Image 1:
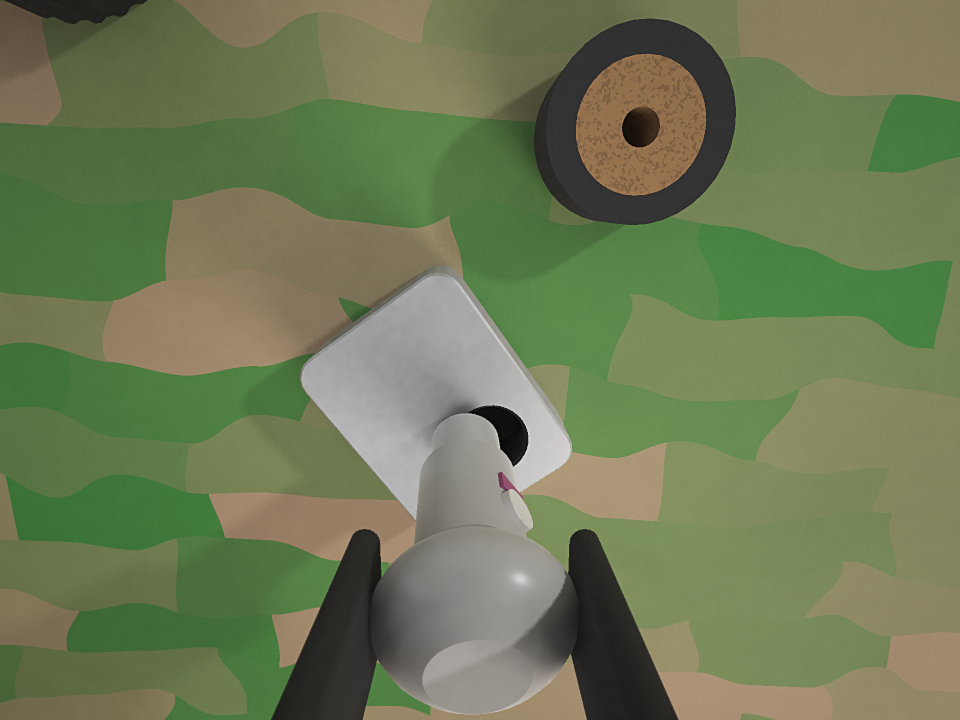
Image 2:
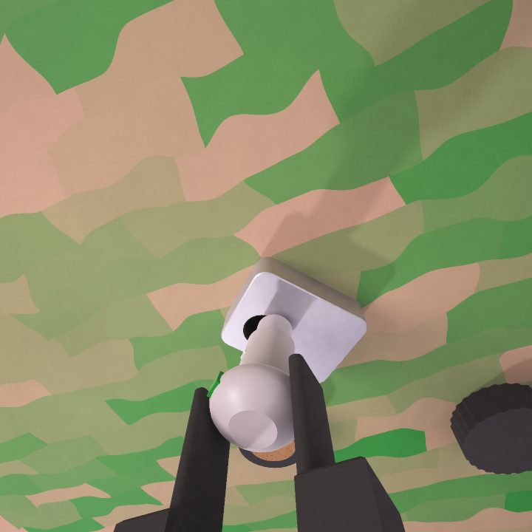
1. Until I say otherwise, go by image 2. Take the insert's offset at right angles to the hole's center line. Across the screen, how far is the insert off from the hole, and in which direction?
5.0 mm to the right
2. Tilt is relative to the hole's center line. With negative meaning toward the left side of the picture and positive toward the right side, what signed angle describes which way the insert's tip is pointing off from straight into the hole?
+5°
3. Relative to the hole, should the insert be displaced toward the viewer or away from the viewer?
Away from the viewer
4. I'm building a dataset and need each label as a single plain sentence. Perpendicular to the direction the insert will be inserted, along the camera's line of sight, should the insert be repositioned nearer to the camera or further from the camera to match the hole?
It should be repositioned further from the camera.
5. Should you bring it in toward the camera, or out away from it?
Out away from it
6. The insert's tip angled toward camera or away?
away
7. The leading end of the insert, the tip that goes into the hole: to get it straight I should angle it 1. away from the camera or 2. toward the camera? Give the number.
2
